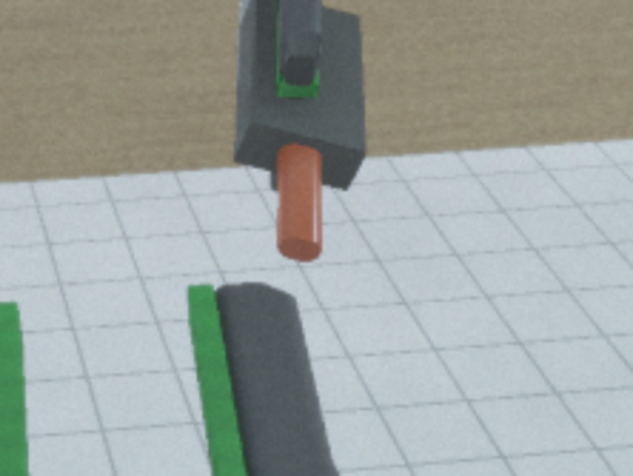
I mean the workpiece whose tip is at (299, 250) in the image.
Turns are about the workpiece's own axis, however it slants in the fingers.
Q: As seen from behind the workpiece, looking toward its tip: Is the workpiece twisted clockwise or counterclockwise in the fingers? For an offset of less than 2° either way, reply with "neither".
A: counterclockwise

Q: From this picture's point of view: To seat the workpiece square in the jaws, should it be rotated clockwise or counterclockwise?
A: counterclockwise

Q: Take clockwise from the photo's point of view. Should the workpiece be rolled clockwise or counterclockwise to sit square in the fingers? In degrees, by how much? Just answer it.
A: counterclockwise, 15°
